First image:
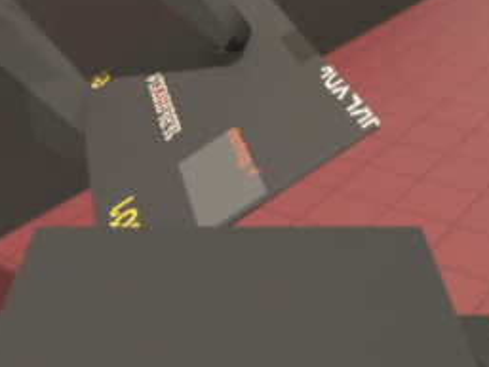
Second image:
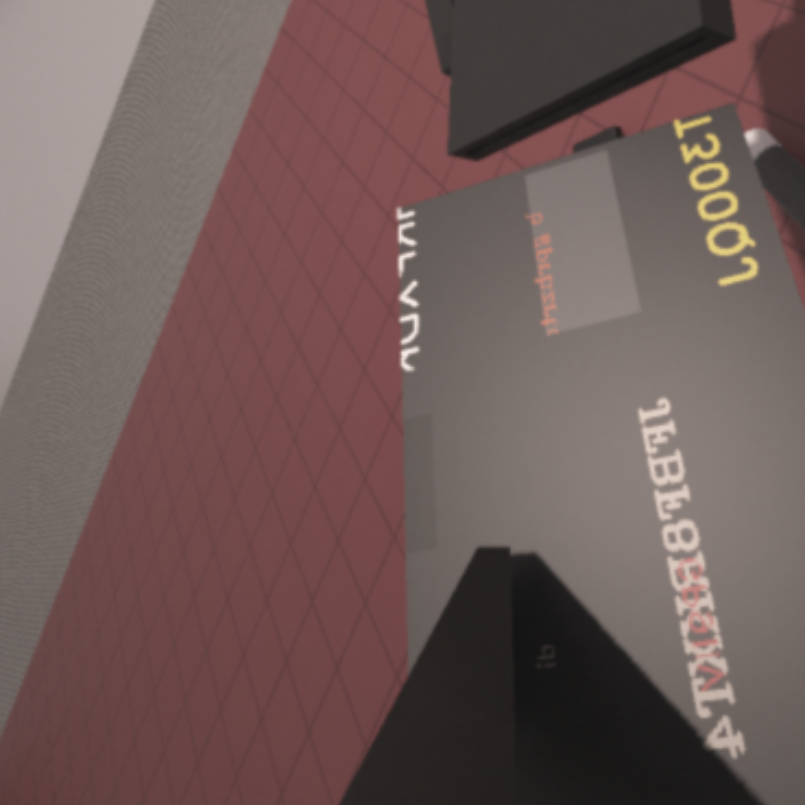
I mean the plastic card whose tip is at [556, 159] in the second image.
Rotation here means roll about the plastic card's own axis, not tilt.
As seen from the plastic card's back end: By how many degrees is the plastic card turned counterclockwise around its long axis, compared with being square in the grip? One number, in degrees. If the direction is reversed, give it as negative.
24.8

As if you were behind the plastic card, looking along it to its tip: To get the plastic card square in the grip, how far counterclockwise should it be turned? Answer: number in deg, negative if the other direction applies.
-24.8

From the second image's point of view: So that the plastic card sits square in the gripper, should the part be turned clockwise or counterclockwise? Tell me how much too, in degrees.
24.8° clockwise

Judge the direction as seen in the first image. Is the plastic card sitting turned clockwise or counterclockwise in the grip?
clockwise
